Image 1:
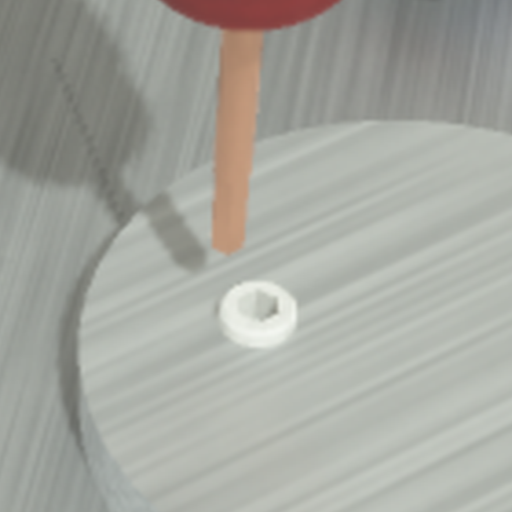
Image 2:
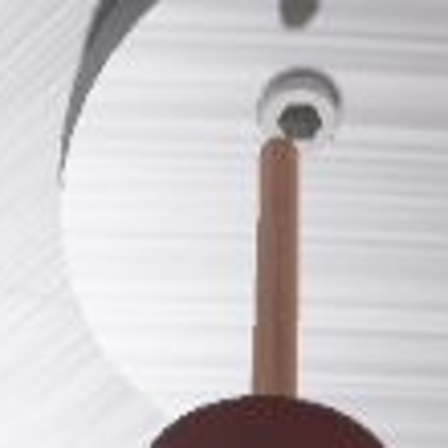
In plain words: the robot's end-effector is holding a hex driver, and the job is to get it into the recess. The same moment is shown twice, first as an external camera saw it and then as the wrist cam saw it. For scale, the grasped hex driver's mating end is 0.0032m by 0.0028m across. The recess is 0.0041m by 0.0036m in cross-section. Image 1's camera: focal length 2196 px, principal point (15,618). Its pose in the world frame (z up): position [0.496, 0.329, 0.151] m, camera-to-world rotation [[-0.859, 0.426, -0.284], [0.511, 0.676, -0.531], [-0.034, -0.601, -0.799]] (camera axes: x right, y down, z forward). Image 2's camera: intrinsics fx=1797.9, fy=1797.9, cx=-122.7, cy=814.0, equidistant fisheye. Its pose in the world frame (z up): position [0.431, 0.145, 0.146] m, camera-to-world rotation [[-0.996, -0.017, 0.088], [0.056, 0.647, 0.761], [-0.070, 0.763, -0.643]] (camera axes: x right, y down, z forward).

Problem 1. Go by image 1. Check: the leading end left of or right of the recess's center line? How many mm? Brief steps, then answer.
Leading end at (227,241), recess at (258,305)
Gap along the axis ≈ 8.0 mm
Pushed straight in, it lands at (223,306)
Its miss has a component of 34.6 px left
Scale that way ≈ 11.18 px/mm
Offset = 34.6 / 11.18 = 3.1 mm
Answer: 3.1 mm left

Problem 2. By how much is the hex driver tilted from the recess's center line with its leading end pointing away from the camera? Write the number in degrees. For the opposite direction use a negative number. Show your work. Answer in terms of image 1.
If it were straight, the hex driver would be seen about 47° from end-on
It's seen about 36° from end-on
Its back end leans 47 - 36 = 11° toward the camera, so its leading end points away from the camera
Answer: +11

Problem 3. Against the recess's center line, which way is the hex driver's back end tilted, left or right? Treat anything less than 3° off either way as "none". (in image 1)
none
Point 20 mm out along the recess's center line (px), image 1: (271,132)
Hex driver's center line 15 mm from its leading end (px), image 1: (235,131)
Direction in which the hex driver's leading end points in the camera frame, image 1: [0.04, 0.44, 0.90]
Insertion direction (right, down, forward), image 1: [0.03, 0.60, 0.80]
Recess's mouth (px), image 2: (299,122)
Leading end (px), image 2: (279,149)
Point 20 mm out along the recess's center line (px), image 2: (330,245)
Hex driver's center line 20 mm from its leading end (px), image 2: (276,315)
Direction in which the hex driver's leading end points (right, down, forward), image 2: [0.17, -0.85, 0.50]
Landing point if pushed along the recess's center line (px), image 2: (269,104)
